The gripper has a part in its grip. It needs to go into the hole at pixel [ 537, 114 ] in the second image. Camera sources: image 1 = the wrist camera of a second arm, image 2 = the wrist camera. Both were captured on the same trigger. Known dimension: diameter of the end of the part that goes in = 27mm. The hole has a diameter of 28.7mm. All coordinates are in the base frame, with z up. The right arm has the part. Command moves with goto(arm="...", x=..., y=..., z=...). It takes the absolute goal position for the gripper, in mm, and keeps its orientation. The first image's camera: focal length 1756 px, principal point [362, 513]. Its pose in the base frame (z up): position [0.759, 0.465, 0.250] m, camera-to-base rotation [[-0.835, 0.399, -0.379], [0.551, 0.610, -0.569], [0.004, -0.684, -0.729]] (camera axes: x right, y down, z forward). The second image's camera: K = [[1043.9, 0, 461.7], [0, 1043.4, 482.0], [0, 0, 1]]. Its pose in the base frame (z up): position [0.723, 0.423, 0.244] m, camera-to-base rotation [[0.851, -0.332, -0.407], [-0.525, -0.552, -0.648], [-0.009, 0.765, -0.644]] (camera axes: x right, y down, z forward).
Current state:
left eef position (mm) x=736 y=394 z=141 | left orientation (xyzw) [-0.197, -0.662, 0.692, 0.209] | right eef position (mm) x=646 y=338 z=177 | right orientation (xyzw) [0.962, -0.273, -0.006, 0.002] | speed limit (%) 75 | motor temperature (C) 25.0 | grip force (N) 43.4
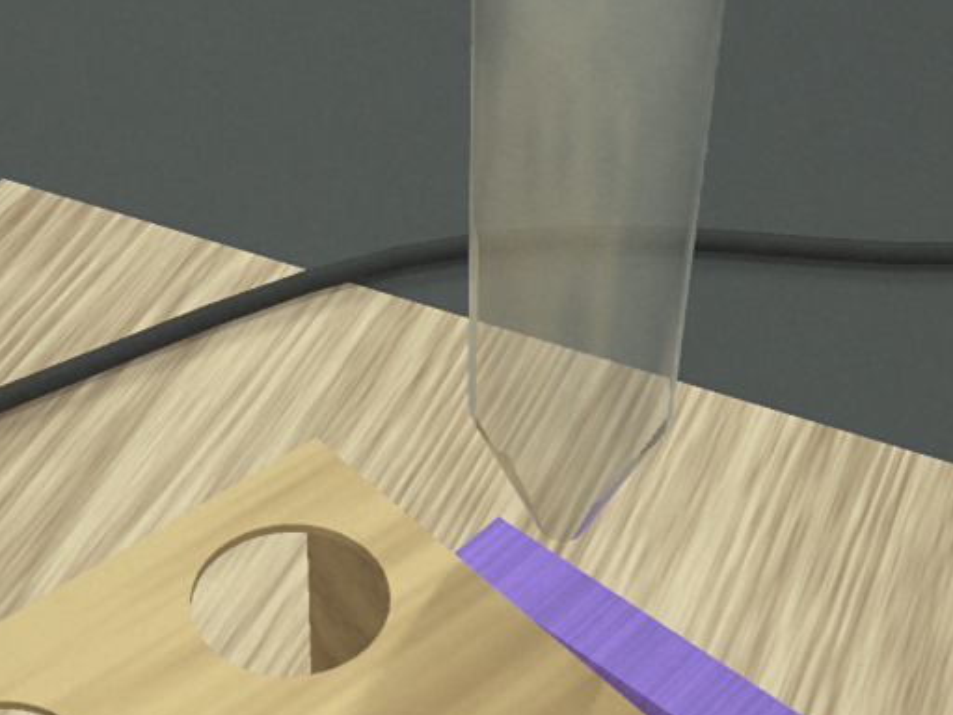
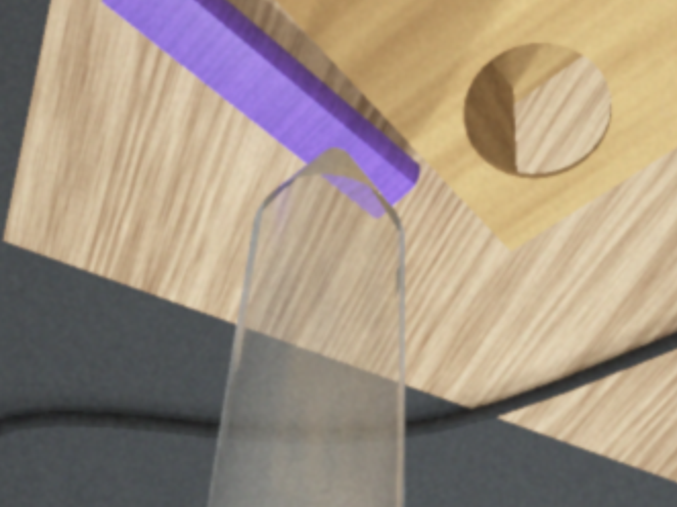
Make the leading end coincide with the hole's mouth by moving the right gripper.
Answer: goto(arm="right", x=682, y=322, z=169)

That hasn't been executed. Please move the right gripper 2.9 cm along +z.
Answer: goto(arm="right", x=646, y=338, z=206)
